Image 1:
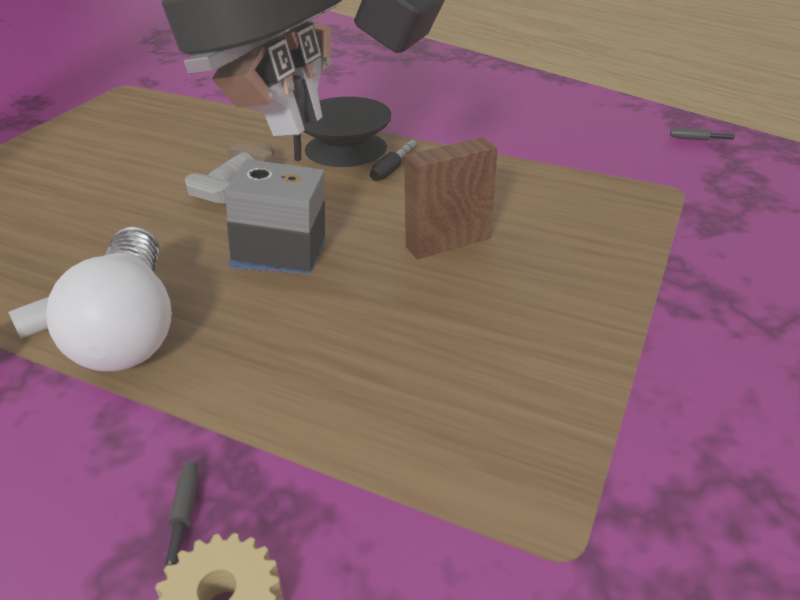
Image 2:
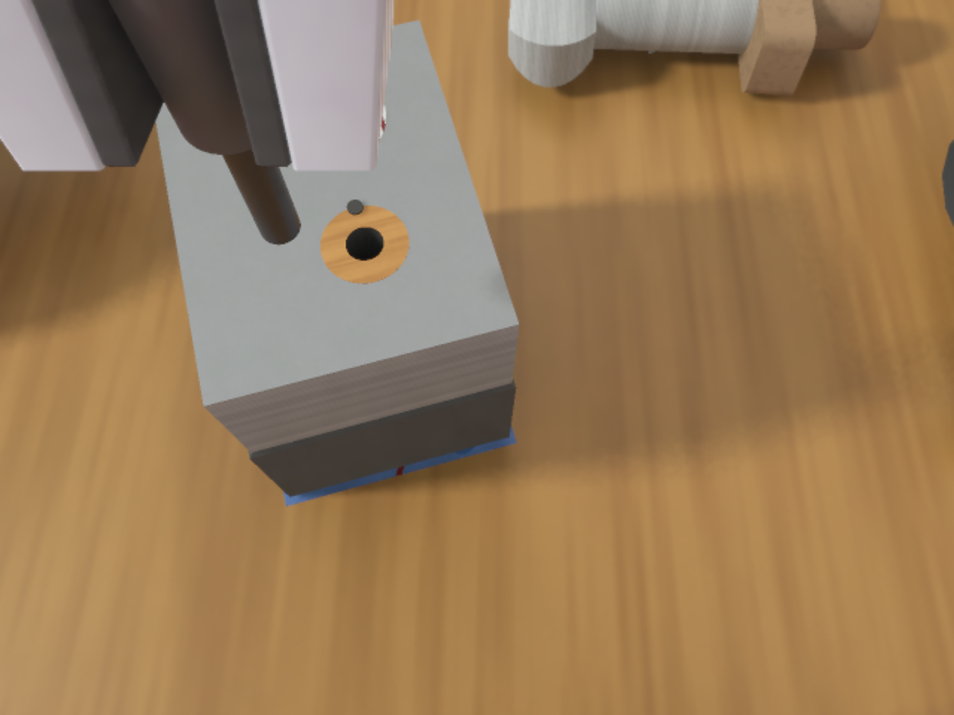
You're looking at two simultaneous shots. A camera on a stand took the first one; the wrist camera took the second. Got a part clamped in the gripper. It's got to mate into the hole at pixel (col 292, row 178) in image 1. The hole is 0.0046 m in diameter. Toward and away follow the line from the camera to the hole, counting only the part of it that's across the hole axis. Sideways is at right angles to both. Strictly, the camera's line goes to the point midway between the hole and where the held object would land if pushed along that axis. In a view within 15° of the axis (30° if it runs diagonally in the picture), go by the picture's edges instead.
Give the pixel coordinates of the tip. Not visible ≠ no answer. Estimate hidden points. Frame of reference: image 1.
(297, 160)
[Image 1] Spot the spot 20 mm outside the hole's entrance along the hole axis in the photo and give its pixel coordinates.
(291, 146)
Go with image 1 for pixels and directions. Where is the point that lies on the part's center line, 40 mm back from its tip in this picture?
(296, 88)
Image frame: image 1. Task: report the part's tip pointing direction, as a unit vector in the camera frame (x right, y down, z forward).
[-0.07, 0.77, 0.63]
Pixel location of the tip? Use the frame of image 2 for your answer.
(281, 229)
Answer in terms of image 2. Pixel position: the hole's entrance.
(364, 243)
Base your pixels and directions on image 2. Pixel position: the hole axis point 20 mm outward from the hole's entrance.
(338, 141)
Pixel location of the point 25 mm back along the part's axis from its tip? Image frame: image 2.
(200, 45)
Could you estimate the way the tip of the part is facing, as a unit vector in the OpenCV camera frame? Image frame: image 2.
[0.00, 0.36, 0.93]
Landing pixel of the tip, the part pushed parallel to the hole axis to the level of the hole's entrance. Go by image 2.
(312, 300)
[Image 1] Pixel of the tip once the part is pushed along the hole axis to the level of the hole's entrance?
(298, 186)
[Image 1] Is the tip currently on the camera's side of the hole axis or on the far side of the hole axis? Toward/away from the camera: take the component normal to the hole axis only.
Camera's side
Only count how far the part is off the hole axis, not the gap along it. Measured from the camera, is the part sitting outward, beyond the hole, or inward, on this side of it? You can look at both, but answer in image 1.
Inward
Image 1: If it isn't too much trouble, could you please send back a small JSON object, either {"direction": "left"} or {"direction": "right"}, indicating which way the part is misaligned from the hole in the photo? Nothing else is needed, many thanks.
{"direction": "right"}
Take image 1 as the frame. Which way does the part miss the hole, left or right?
right
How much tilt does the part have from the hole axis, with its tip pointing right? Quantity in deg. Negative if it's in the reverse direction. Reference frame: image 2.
0
